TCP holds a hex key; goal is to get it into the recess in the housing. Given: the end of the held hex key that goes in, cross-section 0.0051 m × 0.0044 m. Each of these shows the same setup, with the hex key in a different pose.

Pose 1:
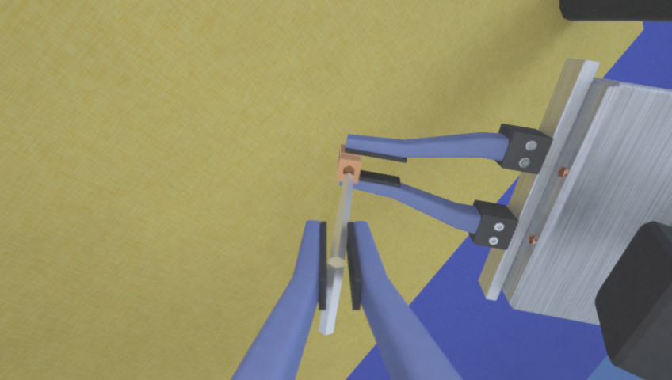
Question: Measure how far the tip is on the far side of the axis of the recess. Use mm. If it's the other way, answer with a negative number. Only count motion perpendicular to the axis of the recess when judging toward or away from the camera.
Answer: 2
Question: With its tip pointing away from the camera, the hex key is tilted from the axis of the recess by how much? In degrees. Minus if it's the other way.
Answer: -1
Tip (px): (348, 177)
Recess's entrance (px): (348, 171)
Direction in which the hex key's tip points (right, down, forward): [0.09, -0.41, 0.91]

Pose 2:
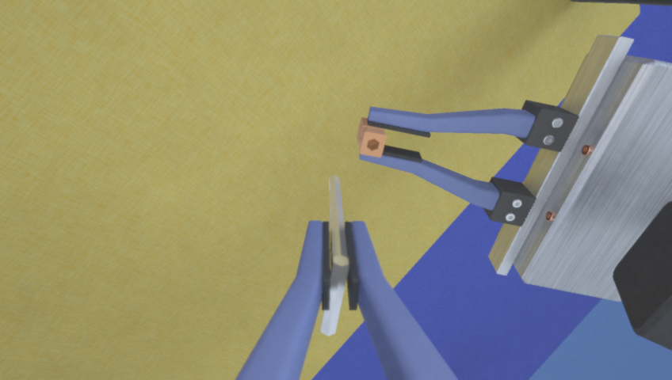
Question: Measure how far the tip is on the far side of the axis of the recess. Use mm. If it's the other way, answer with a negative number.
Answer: 12
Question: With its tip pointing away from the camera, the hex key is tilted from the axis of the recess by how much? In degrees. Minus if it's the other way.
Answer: 4
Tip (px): (334, 179)
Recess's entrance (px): (373, 144)
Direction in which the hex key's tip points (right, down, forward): [-0.03, -0.39, 0.92]
